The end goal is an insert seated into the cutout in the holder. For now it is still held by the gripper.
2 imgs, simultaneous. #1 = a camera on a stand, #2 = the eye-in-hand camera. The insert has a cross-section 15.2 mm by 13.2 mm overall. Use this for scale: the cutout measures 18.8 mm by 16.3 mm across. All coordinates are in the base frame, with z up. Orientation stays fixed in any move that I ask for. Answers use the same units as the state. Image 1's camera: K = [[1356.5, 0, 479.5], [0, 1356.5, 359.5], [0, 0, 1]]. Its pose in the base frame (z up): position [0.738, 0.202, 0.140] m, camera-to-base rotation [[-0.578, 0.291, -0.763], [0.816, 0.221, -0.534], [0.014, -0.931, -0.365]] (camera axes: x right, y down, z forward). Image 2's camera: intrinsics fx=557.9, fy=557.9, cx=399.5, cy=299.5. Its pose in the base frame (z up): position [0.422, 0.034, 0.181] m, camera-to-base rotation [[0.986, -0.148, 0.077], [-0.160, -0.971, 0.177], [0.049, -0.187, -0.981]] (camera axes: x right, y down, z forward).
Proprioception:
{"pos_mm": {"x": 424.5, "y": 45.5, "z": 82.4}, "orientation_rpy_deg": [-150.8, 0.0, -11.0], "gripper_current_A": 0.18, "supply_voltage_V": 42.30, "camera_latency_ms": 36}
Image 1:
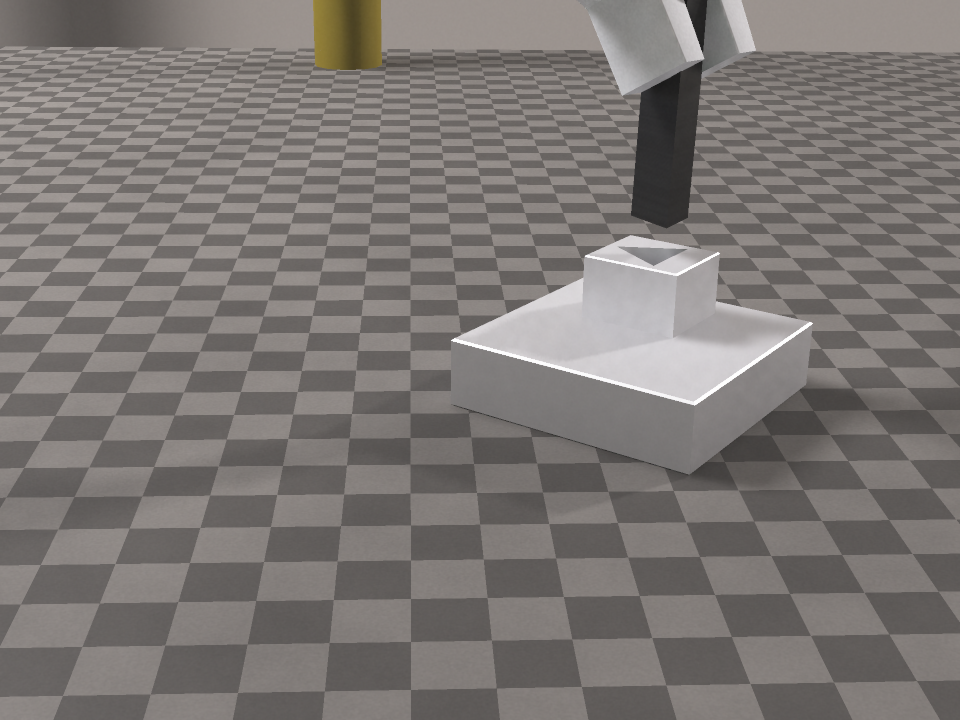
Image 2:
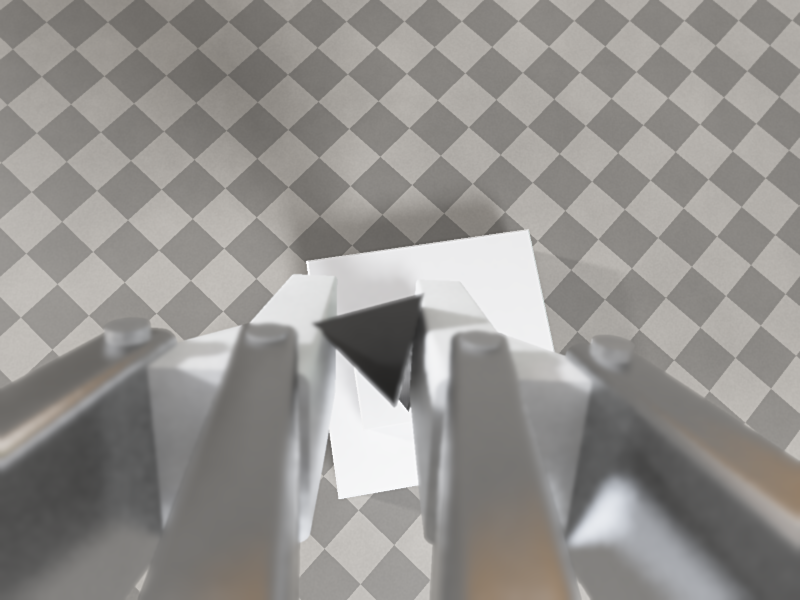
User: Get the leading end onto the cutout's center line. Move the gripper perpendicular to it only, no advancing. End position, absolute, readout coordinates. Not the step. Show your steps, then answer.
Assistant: Now at {"x": 424.5, "y": 45.5, "z": 82.4}
Move by {"x": 3.9, "y": 0.0, "z": 0.0}
x: 424.5 + 3.9 = 428.4
y: 45.5 + 0.0 = 45.5
z: 82.4 + 0.0 = 82.4
So: {"x": 428.4, "y": 45.5, "z": 82.4}
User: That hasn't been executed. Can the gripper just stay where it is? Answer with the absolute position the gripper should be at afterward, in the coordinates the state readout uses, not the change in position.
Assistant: {"x": 424.5, "y": 45.5, "z": 82.4}
